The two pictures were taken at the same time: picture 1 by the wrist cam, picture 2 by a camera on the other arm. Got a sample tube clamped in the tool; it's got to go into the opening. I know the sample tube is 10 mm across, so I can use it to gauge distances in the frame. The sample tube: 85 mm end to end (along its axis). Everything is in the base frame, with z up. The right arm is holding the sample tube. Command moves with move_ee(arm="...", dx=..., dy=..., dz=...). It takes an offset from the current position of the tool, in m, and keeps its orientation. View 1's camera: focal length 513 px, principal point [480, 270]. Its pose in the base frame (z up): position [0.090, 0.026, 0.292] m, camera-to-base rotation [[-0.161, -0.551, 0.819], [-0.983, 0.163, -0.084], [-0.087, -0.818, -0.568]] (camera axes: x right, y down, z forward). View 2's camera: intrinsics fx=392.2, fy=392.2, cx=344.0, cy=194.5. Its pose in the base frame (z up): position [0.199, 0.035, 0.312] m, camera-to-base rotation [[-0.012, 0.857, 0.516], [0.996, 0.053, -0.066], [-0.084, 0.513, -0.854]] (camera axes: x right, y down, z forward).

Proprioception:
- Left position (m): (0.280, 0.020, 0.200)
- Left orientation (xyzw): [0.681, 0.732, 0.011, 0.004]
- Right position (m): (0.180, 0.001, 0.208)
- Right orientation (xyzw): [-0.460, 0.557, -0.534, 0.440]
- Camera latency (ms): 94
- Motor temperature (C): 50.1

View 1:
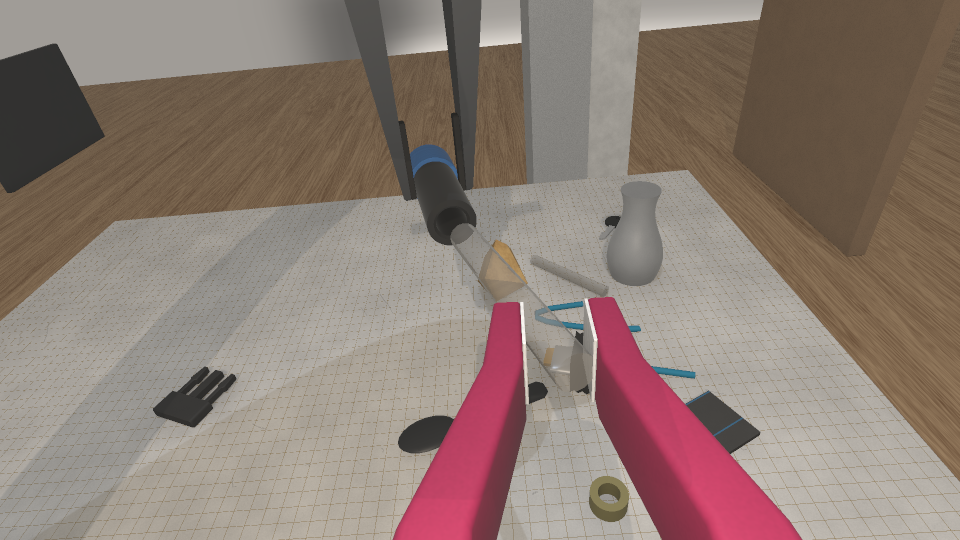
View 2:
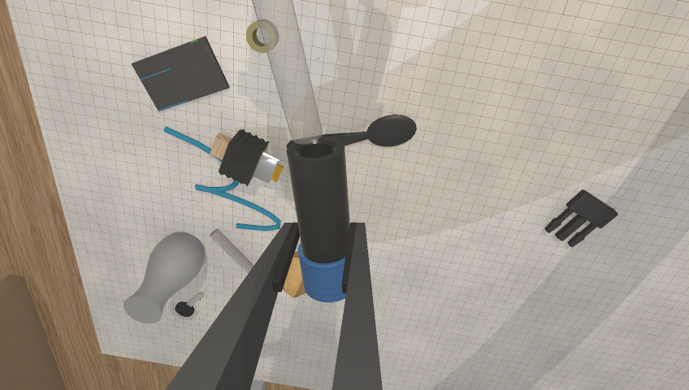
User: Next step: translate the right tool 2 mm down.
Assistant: move_ee(arm="right", dx=0.000, dy=0.000, dz=-0.002)
